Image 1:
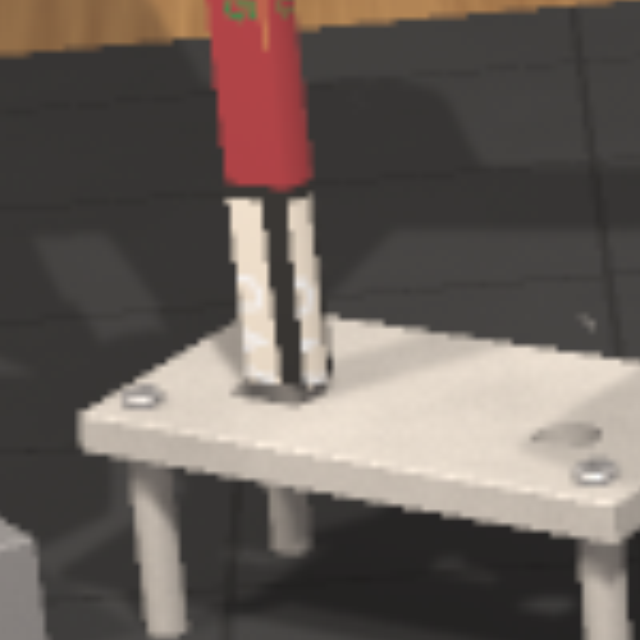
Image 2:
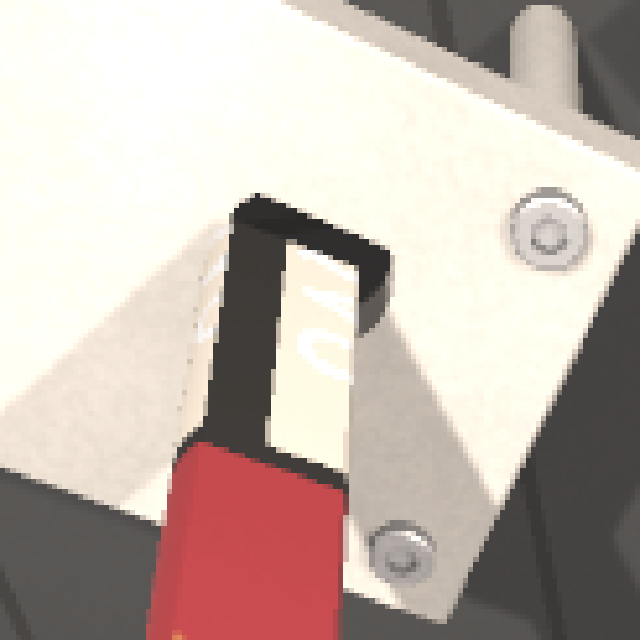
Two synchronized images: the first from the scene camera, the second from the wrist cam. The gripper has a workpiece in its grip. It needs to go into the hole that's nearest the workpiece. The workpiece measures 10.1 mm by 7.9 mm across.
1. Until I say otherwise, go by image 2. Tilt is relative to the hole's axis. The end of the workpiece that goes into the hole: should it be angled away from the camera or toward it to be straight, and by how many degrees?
Away from the camera, 2°
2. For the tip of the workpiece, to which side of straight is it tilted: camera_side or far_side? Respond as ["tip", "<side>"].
["tip", "camera_side"]
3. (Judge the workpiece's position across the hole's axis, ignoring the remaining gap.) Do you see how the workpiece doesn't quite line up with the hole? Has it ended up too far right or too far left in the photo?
It's ended up too far left.
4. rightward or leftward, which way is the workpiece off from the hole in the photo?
leftward
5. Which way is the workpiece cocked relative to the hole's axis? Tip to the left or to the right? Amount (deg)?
Left, 1°
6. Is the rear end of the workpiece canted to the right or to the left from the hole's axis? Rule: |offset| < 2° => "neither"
neither
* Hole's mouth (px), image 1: (279, 390)
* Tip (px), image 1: (290, 375)
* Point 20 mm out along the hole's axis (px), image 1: (264, 231)
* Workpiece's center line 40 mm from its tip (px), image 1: (255, 49)
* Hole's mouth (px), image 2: (306, 269)
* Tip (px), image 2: (282, 282)
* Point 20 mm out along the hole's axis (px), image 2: (283, 435)
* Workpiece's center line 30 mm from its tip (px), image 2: (252, 567)
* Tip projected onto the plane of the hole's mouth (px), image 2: (284, 268)
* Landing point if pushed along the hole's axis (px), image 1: (291, 390)
